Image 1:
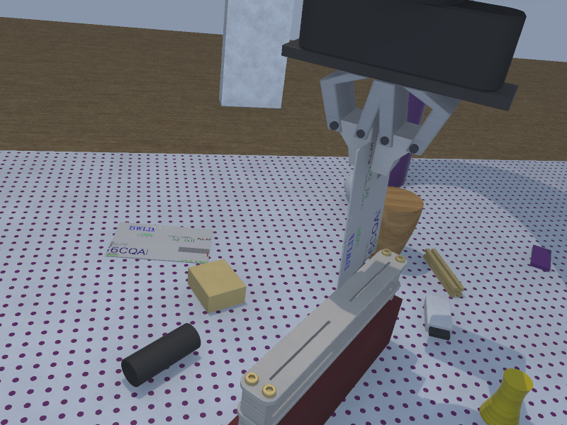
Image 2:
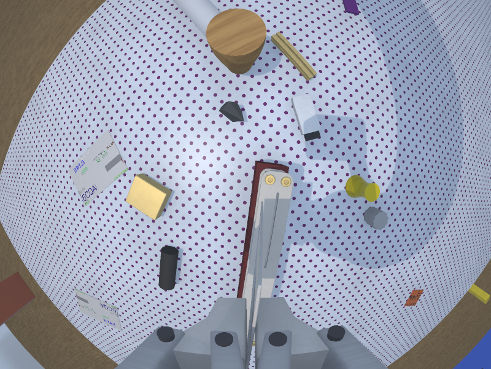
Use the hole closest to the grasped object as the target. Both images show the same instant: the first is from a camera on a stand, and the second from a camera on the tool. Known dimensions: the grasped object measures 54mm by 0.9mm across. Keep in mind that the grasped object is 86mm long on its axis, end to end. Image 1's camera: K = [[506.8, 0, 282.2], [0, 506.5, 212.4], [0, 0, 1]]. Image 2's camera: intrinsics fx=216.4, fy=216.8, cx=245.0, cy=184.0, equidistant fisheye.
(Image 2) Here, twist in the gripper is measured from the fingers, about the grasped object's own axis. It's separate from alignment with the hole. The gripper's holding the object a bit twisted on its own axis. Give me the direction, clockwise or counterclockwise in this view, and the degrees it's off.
Clockwise, 5°
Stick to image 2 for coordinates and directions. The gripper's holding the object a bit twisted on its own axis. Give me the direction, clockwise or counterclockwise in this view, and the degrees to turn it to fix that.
Counterclockwise, 5°
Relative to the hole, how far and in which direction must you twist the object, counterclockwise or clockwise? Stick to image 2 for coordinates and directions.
Twist it 3° clockwise.
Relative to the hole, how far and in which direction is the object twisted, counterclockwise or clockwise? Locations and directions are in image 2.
It's twisted 3° counterclockwise.
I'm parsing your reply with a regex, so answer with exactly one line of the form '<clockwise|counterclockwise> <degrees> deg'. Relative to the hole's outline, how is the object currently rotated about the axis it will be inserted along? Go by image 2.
counterclockwise 3 deg
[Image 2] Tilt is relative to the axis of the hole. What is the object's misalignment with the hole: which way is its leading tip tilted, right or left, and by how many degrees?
Right, 4 degrees
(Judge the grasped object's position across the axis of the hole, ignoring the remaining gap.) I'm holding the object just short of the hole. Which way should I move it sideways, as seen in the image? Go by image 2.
Right.
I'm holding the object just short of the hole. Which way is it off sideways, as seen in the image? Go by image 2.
Left.
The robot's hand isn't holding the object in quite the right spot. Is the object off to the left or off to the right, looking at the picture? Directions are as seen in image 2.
It's off to the left.
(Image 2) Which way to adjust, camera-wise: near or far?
Near.
